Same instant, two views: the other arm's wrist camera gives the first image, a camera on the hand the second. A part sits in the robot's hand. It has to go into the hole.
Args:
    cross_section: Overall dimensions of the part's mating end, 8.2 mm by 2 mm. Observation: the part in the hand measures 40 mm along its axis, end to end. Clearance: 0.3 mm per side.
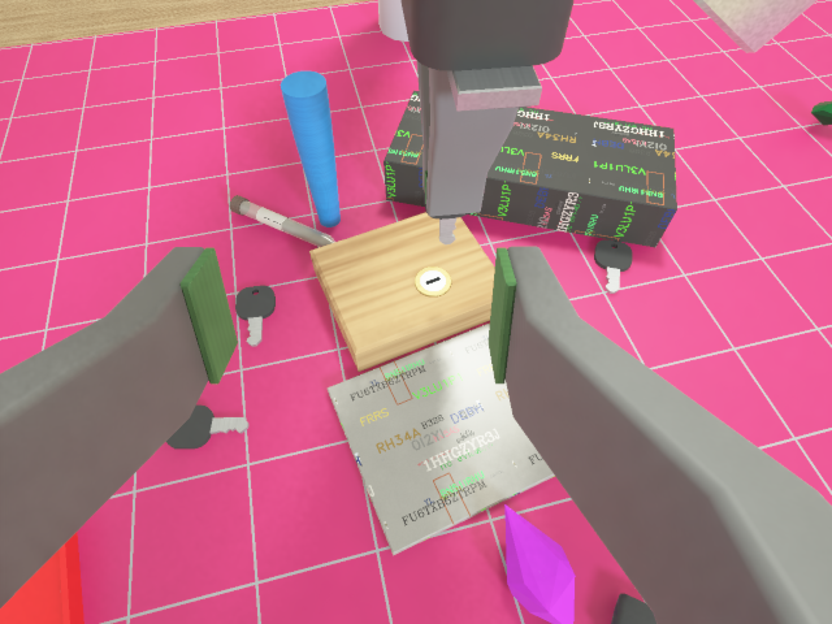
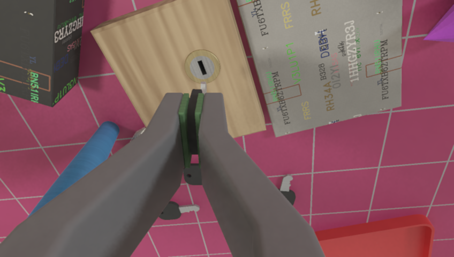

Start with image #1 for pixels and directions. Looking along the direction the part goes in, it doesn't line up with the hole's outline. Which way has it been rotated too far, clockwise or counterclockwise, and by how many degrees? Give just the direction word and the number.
clockwise 18
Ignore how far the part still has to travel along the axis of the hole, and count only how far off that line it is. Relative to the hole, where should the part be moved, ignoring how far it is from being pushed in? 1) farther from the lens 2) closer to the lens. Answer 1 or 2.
1
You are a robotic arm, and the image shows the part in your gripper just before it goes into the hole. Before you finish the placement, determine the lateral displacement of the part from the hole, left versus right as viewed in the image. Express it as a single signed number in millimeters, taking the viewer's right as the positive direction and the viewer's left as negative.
+6.4 mm
